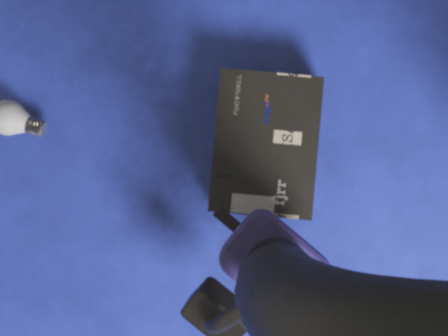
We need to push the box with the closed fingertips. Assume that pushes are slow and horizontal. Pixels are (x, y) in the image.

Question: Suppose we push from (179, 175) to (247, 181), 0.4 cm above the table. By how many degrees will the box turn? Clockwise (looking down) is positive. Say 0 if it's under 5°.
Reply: -31
